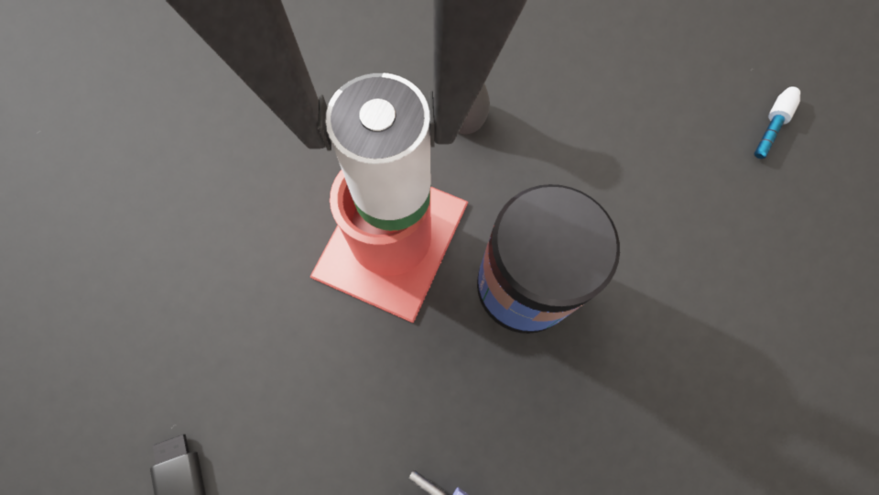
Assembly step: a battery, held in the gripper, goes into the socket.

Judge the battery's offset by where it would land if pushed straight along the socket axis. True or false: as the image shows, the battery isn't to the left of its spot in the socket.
True
